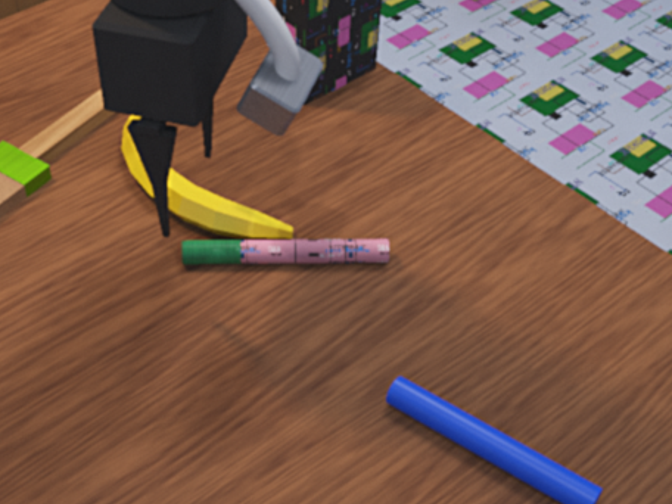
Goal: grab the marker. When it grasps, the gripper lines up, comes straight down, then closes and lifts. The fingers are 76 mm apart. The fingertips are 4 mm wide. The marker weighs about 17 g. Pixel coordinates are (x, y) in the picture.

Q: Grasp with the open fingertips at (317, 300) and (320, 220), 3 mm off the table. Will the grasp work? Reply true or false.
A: true
